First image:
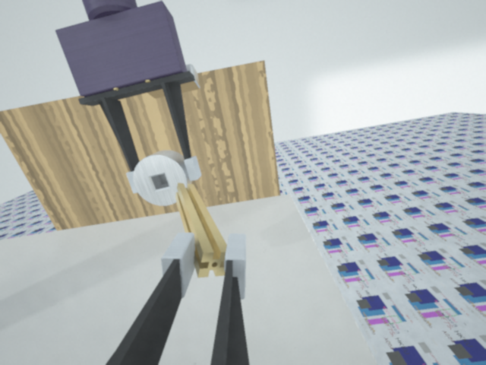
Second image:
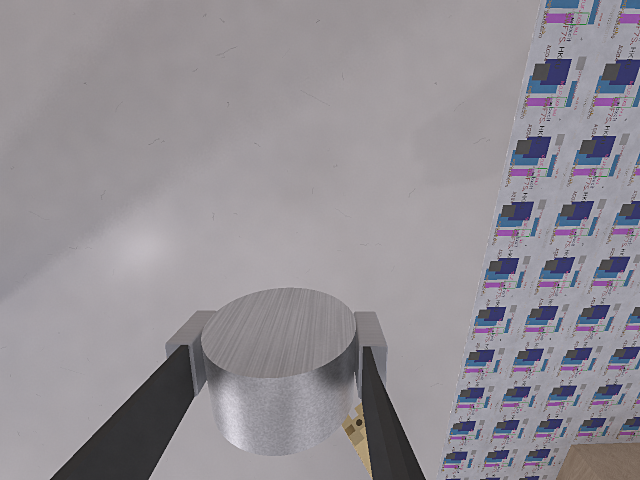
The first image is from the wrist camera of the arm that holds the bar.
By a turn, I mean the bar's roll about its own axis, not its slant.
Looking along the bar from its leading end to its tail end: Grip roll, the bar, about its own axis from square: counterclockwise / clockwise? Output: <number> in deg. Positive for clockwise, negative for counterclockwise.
-14
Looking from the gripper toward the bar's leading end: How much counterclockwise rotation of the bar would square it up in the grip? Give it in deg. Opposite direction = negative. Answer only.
+14
